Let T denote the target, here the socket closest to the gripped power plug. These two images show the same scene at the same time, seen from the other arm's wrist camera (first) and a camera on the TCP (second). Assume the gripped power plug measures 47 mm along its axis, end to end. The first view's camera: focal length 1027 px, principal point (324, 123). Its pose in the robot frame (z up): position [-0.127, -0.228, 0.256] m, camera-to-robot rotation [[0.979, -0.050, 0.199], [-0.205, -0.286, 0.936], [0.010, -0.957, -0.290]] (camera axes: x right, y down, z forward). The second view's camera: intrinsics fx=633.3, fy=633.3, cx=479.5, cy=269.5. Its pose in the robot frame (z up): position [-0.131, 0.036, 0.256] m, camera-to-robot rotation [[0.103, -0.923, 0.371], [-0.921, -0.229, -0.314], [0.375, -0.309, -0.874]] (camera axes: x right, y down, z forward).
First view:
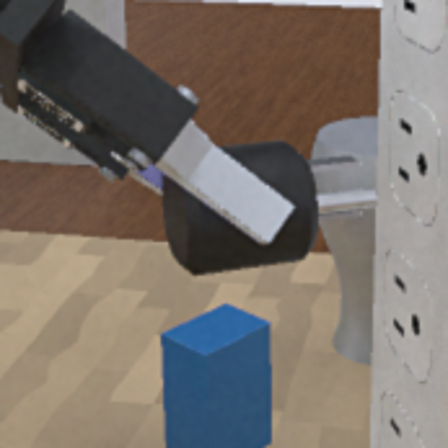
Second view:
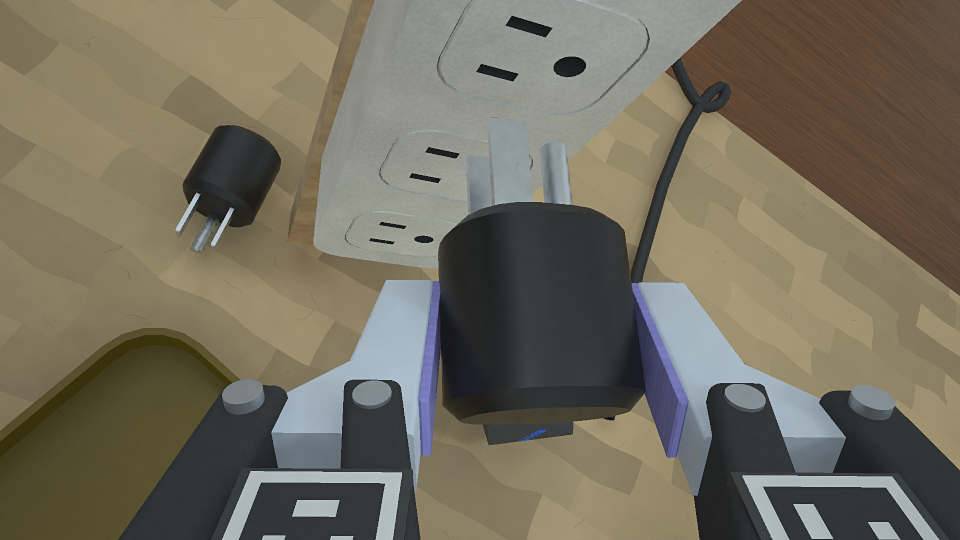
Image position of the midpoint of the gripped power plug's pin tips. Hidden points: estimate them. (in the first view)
(364, 190)
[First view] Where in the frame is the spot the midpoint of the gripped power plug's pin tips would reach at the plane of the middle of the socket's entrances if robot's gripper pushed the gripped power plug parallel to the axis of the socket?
(411, 185)
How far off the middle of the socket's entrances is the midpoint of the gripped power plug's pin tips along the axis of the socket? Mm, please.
12.4 mm
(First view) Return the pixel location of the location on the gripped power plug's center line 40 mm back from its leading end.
(204, 210)
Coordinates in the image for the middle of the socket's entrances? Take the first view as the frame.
(412, 157)
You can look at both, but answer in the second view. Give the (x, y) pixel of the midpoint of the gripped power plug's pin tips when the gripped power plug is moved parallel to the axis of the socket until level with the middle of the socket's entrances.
(520, 83)
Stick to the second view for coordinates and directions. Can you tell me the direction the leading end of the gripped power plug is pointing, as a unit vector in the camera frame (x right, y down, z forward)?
[-0.05, -0.95, 0.32]
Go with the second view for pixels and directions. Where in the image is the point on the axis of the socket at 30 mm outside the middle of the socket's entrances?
(544, 218)
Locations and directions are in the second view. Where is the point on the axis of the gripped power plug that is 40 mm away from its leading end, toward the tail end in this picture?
(540, 369)
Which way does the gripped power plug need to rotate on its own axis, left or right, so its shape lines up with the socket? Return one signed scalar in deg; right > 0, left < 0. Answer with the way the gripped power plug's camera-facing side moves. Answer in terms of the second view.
5.0
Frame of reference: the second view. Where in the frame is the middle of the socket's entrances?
(539, 58)
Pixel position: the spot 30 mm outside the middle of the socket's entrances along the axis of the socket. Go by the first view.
(294, 168)
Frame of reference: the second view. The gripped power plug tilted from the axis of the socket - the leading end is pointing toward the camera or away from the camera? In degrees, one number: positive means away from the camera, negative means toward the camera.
-1.2
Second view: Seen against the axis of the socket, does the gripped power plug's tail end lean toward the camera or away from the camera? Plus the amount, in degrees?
Away, 1.2°
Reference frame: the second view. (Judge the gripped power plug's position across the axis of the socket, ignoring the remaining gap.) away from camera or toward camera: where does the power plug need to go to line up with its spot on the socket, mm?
toward camera, 6.7 mm
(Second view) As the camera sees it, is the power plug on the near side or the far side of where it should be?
the far side
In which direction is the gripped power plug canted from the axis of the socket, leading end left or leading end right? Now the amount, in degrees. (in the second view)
Left, 3.2°
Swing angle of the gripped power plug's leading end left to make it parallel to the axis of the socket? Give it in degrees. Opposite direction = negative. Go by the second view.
-3.2
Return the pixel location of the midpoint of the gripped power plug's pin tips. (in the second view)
(521, 142)
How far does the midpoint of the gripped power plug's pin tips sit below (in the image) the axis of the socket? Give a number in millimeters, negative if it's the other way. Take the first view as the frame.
7.1
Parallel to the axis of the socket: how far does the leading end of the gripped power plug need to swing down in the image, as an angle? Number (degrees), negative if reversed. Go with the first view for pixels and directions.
0.8
